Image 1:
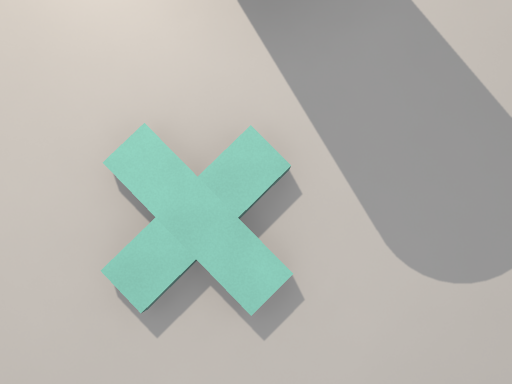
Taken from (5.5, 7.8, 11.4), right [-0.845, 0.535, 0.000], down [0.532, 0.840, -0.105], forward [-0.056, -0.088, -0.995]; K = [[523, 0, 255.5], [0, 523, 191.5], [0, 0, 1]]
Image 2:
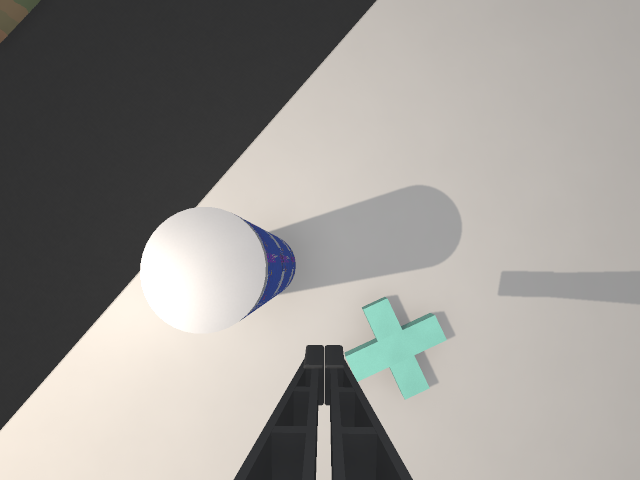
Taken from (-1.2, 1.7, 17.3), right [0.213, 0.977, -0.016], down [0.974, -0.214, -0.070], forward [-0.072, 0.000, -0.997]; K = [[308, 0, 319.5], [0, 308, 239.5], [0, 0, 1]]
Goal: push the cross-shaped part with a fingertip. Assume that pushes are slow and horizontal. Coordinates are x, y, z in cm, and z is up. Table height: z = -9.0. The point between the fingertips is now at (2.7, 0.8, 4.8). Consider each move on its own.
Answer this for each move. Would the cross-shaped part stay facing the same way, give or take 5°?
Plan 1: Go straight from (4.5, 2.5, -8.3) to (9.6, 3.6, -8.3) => No
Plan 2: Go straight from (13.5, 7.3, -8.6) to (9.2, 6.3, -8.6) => Yes
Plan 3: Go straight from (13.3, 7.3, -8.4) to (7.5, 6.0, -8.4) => Yes
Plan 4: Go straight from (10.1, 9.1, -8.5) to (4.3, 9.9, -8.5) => No
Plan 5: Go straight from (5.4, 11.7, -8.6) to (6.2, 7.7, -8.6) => Yes
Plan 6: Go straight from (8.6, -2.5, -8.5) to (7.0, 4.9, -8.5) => Yes
